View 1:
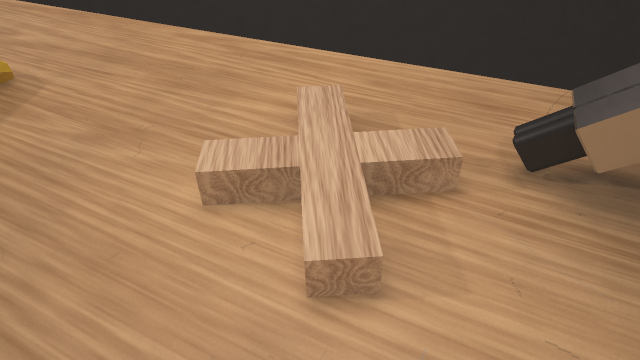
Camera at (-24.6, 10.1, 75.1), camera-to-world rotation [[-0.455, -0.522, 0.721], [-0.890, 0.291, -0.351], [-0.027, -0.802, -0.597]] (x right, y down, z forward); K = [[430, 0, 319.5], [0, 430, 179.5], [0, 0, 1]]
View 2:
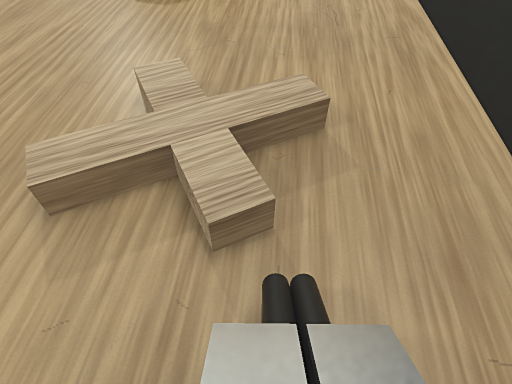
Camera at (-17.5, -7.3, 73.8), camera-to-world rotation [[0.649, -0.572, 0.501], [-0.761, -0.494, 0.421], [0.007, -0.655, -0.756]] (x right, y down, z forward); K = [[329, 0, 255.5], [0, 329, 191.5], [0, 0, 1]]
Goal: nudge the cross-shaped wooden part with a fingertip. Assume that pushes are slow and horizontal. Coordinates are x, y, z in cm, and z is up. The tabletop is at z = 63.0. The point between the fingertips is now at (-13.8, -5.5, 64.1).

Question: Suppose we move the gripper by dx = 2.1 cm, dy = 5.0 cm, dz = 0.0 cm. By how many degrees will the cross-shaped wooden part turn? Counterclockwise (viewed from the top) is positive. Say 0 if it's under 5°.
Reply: 0

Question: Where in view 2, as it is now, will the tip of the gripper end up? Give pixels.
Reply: (218, 183)

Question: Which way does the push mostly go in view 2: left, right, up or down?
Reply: up

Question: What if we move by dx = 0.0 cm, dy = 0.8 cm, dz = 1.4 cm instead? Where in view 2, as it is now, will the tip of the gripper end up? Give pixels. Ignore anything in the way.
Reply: (267, 262)

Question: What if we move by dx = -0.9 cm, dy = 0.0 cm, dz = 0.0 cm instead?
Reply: (270, 323)

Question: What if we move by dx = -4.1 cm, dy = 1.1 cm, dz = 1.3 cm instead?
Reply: (143, 383)

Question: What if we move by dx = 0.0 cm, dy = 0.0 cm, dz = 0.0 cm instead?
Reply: (287, 300)

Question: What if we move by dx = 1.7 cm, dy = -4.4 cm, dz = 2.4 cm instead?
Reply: (505, 325)
